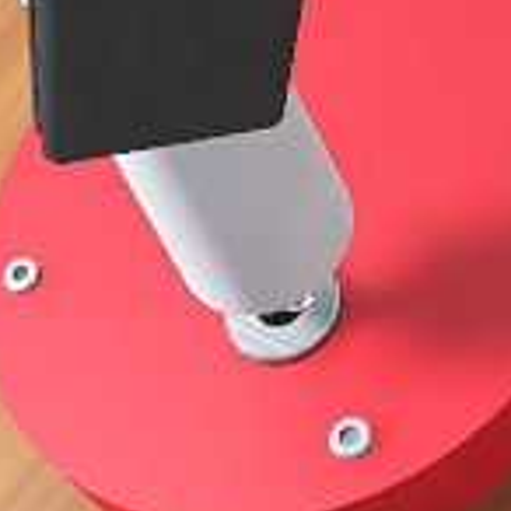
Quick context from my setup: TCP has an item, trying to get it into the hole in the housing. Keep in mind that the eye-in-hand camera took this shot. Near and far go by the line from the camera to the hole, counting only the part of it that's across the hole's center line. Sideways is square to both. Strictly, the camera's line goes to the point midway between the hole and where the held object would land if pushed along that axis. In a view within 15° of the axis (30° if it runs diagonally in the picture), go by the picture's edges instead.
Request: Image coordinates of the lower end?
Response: [295, 291]
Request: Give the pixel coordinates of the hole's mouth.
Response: [280, 303]
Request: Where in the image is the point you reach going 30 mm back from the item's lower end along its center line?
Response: [219, 153]
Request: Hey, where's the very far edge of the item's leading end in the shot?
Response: [285, 274]
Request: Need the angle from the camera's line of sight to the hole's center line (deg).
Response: 33°
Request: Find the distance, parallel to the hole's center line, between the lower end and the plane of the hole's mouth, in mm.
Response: 3.6 mm
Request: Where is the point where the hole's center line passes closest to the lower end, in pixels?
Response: [272, 289]
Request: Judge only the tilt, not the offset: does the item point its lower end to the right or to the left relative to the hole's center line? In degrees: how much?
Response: 0°
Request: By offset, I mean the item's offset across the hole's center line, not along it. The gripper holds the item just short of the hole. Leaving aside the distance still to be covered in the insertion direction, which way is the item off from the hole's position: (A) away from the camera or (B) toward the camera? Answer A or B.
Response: B
